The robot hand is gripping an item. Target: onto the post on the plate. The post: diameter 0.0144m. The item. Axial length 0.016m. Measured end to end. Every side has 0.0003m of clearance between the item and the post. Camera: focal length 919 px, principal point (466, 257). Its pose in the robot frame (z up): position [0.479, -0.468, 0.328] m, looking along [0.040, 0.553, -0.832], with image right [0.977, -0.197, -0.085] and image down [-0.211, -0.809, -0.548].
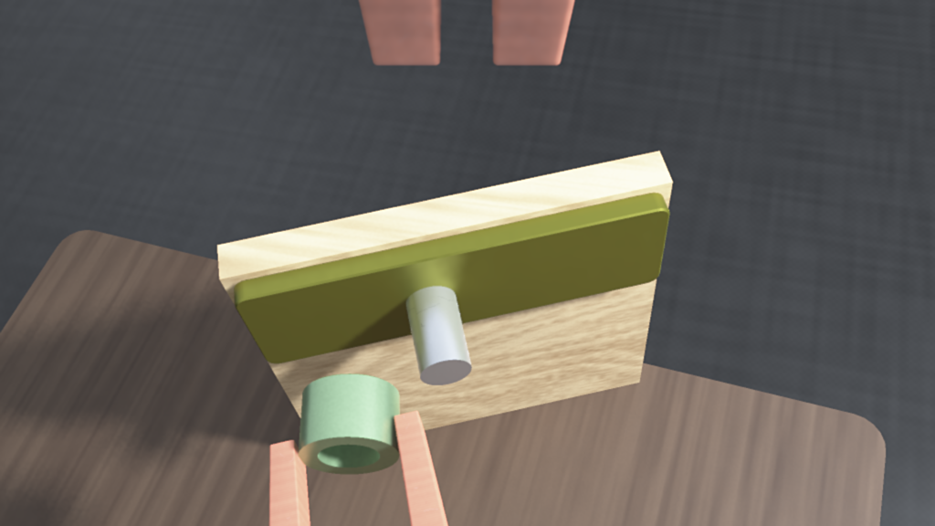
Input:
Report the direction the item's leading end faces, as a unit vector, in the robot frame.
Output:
[0.16, 0.99, 0.00]
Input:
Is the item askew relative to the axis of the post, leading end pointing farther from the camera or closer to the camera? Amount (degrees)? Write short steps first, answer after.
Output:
Leading end at (351, 394)
10 mm back along its center line: (349, 431)
If it were straight, that would be at (356, 431)
The difference has a component of 0.1 px farther from the camera
At about 1.71 px/mm, that's 0.1 / 1.71 = 0.1 mm
Its tail end leans asin(0.1 / 10) = 1° that way, so its leading end points closer to the camera
So: Closer, 1°
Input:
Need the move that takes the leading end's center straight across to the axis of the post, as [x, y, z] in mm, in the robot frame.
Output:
[24.5, 0.0, -15.1]
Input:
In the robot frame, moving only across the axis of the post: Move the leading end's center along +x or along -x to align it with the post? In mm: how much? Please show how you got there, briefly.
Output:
Move right ≈ 25.4 mm, along [1.00, 0.00, -0.07]
Move farther from the camera ≈ 13.5 mm, along [-0.07, 0.00, -1.00]
x: 25.4 × 1.0 + 13.5 × -0.07 = 24.5 mm
So: +x, 24.5 mm
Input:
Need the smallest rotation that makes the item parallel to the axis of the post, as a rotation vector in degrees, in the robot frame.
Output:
[0, 0, 9]
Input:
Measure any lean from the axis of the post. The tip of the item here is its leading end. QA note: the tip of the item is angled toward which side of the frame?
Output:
Right
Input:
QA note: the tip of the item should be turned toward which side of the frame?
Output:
Left
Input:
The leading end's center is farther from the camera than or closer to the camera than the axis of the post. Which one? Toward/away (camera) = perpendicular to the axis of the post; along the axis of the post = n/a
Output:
Closer
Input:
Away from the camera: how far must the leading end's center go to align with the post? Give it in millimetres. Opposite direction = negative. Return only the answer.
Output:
13.5
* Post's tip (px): (446, 372)
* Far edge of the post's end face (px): (447, 384)
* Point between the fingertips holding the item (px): (348, 439)
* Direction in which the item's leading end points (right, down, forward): [-0.04, -0.83, 0.55]
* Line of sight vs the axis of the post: 63°
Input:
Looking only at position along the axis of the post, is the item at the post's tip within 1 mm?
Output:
No
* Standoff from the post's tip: 8.0 mm
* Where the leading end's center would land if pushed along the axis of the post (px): (347, 367)
